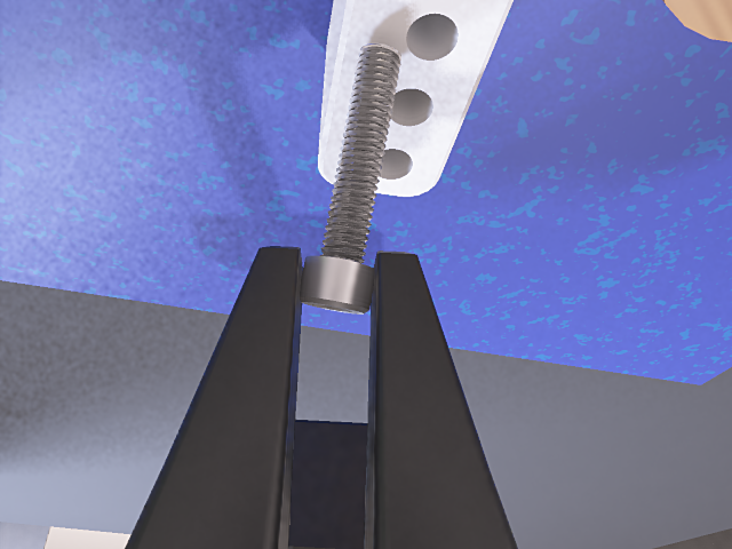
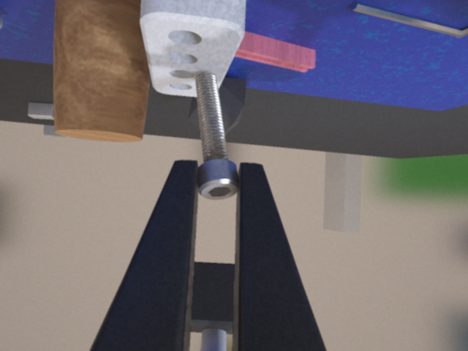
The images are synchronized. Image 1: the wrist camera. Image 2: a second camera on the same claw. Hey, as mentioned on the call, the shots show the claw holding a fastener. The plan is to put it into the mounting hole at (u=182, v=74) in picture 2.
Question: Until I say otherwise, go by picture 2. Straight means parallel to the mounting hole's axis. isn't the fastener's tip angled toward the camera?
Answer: no

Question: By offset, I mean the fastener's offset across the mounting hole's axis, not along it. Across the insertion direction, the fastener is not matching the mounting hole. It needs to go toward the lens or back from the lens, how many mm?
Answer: Back from the lens, 3.4 mm.

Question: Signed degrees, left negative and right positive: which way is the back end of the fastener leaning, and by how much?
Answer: +6°

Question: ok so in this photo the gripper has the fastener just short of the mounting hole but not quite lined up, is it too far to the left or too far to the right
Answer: too far to the right

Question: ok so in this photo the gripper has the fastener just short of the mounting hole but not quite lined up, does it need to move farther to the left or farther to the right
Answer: farther to the left
